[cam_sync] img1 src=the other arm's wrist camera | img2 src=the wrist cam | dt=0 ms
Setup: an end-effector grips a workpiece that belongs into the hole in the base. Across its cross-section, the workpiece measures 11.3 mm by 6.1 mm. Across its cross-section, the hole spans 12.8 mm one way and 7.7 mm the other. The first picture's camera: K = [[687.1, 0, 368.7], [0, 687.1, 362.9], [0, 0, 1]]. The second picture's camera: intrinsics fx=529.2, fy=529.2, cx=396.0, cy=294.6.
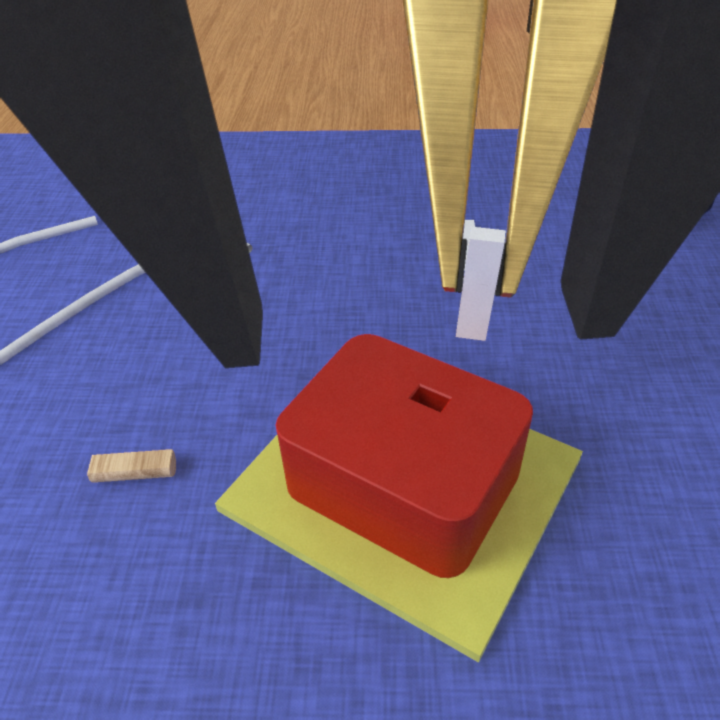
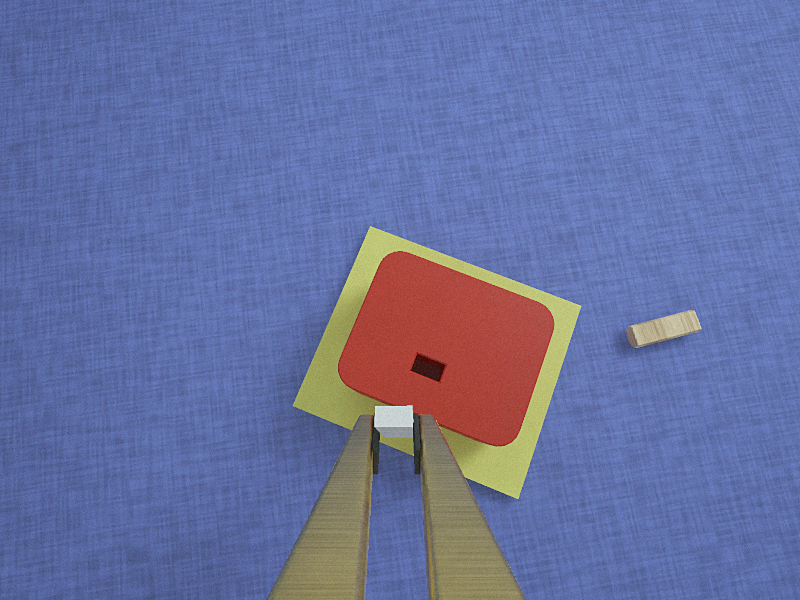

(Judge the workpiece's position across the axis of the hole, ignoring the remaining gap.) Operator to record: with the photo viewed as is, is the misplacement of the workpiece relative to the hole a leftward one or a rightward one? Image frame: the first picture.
Rightward

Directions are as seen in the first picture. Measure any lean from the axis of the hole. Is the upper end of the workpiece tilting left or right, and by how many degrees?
Right, 2 degrees

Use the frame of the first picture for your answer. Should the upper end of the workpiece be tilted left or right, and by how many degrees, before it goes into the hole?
Left, 2 degrees

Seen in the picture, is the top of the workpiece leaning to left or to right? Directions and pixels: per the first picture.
right

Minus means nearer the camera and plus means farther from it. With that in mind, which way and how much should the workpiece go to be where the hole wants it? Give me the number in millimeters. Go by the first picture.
-24 mm

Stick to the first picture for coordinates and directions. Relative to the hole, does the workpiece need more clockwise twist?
Yes.

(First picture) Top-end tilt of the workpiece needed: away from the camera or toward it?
The top end needs tilting 6° away from the camera.

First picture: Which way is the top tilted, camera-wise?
Toward the camera.
